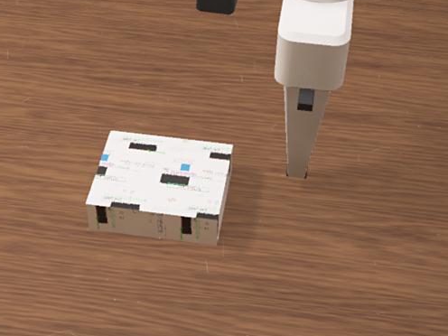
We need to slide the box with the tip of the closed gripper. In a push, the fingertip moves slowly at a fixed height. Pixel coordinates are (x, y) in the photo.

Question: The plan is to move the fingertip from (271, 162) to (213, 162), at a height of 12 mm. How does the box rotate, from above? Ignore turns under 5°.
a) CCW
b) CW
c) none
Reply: a
